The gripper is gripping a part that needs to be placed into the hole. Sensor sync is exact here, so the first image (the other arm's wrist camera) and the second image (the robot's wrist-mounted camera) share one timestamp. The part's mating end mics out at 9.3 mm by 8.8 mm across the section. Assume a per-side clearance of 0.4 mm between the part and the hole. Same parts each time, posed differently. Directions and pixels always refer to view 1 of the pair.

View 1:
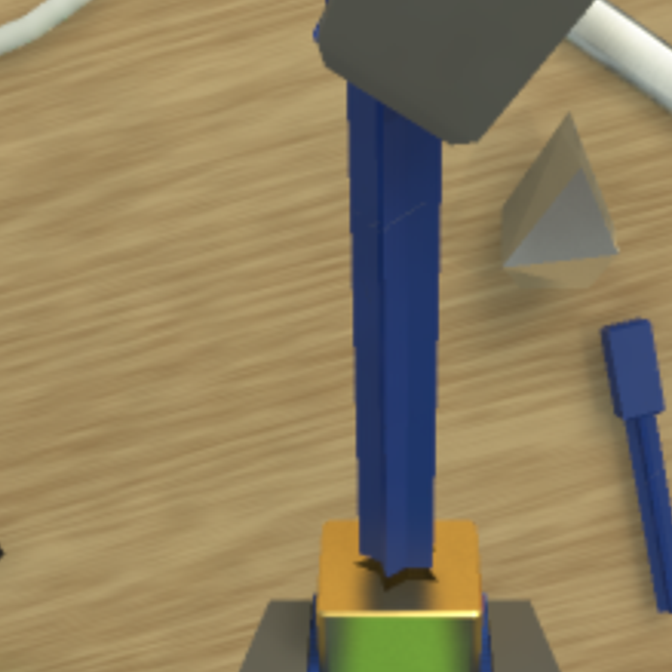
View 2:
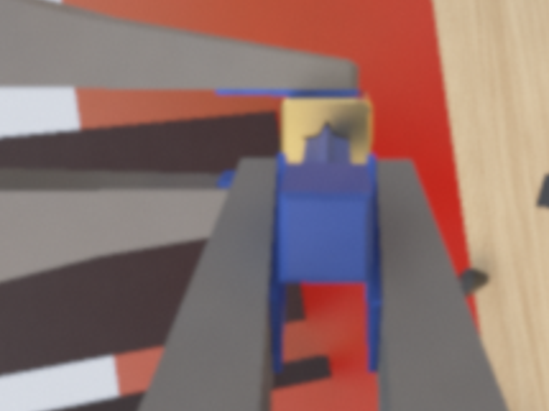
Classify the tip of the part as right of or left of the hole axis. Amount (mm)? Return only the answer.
0.0 mm
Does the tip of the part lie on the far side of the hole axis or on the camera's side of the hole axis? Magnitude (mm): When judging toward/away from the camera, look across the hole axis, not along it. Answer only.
0.0 mm
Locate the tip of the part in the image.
(399, 553)
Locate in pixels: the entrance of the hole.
(399, 563)

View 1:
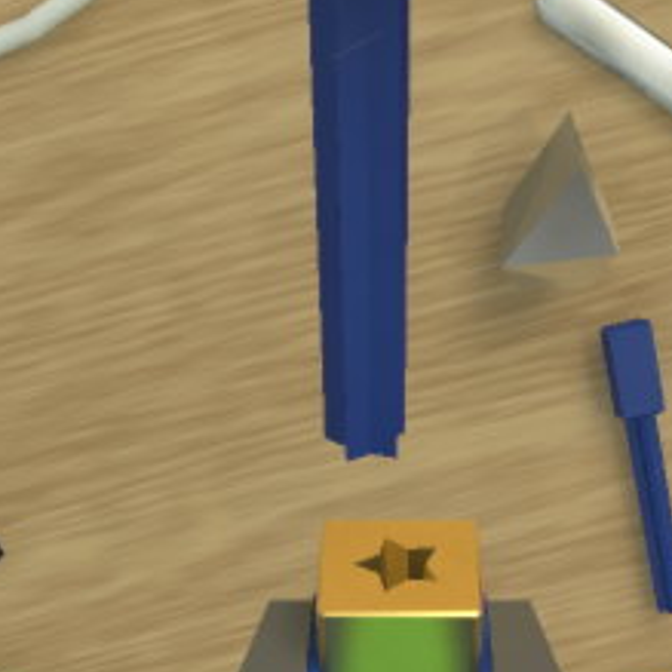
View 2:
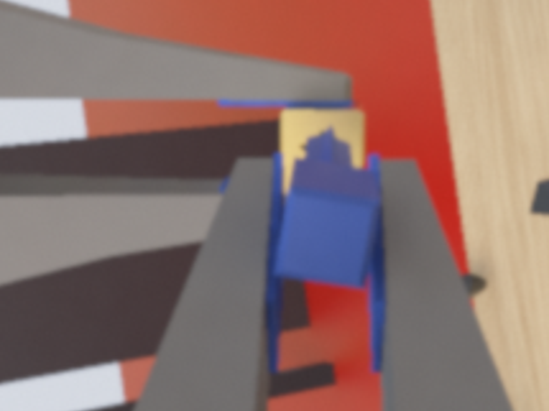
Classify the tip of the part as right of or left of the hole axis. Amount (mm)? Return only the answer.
3.7 mm left
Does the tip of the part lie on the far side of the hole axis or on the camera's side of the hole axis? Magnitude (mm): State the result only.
1.4 mm to the far side
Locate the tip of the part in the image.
(366, 441)
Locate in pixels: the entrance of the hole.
(399, 563)

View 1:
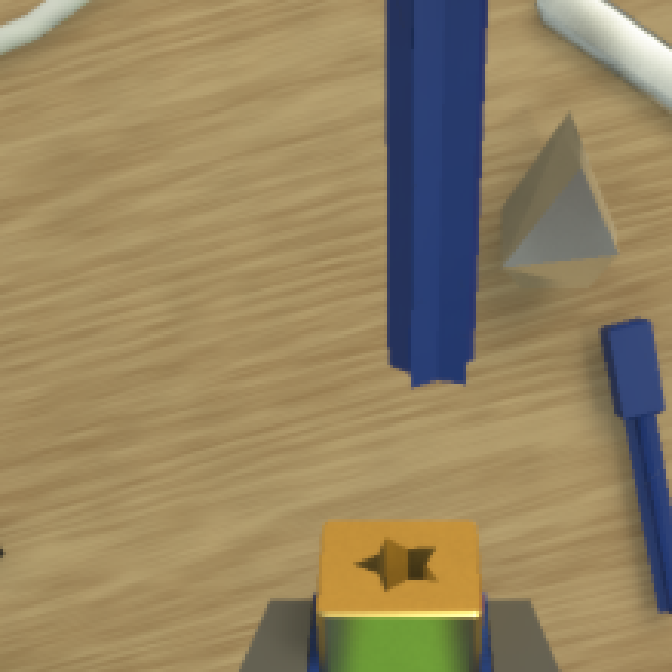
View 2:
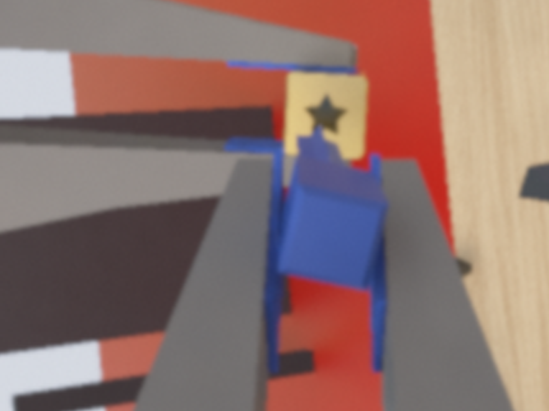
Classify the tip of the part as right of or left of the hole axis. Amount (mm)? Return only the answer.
3.5 mm right
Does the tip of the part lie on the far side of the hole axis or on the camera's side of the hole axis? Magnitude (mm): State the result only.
1.9 mm to the camera's side
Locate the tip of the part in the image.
(432, 368)
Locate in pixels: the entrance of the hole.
(399, 563)
